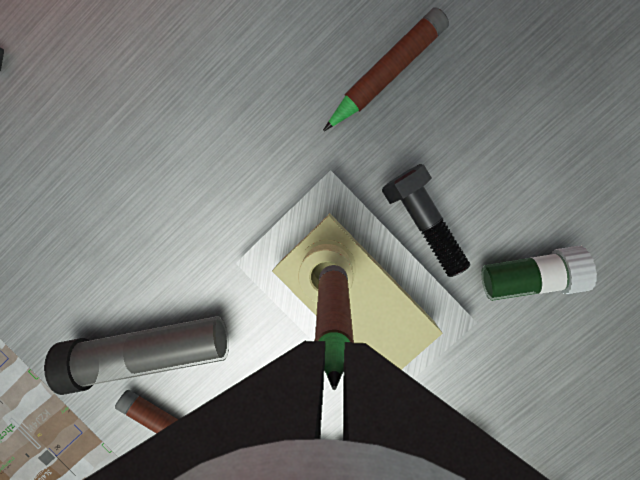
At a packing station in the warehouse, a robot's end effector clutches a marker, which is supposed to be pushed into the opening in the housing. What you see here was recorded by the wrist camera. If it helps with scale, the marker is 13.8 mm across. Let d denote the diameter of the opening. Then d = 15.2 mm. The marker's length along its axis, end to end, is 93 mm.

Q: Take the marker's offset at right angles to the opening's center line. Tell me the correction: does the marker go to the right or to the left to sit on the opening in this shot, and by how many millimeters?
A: To the left, 4 millimeters
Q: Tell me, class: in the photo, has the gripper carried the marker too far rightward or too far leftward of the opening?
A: It has carried it too far rightward.
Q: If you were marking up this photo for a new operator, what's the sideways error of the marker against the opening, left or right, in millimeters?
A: Right, 4 mm
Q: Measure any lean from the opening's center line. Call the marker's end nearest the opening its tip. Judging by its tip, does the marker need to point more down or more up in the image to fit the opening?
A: down
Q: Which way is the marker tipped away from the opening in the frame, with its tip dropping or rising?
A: rising
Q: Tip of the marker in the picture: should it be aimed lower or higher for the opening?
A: lower
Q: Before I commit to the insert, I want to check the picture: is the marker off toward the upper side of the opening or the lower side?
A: It's off toward the upper side in the picture.
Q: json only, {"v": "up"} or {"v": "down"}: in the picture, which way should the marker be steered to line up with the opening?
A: {"v": "down"}
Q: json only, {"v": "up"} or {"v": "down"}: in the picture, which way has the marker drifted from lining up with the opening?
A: {"v": "up"}
